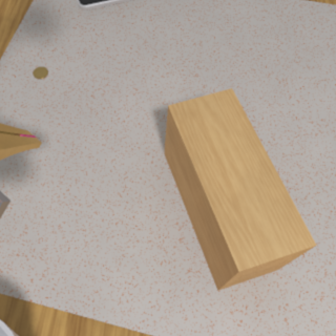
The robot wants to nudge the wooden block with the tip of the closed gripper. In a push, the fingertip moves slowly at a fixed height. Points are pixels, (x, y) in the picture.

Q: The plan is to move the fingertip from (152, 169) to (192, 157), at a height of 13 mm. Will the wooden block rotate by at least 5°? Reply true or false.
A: true
